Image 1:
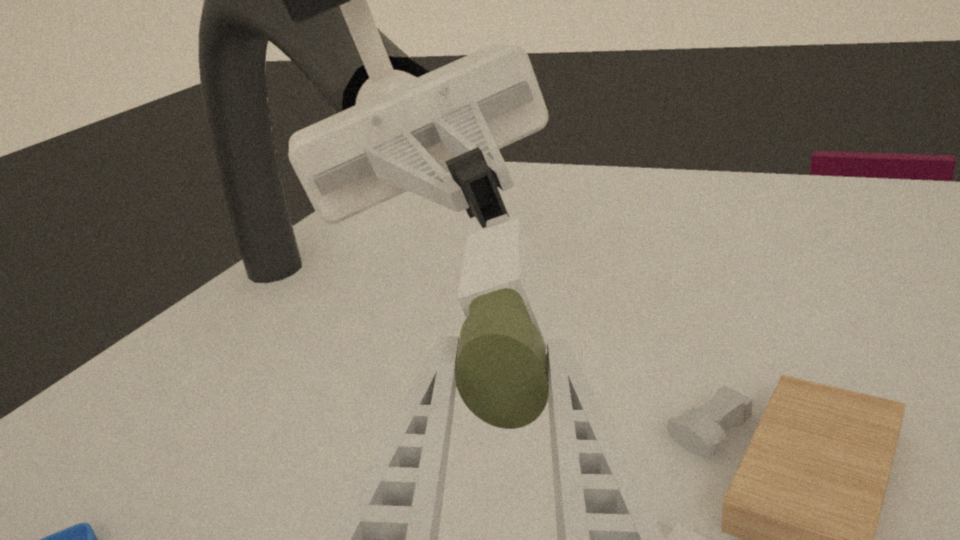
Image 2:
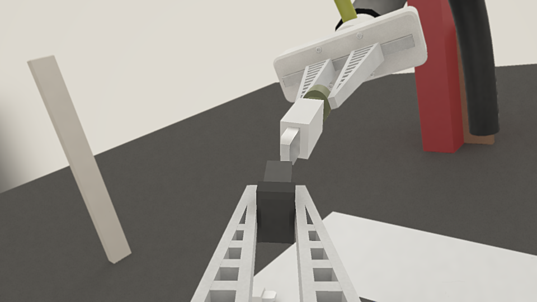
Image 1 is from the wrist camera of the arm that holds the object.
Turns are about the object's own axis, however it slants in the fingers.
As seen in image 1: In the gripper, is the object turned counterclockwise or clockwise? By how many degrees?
22° counterclockwise
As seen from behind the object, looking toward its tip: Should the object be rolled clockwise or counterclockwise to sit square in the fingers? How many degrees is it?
22° clockwise
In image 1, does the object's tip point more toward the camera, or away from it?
Away
